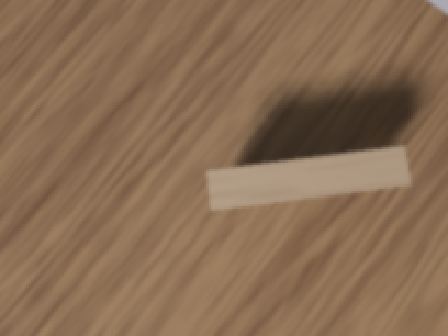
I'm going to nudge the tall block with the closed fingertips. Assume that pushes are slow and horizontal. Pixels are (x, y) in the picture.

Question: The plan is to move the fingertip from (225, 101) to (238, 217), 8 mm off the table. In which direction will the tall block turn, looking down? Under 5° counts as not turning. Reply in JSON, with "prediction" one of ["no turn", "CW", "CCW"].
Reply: {"prediction": "CCW"}
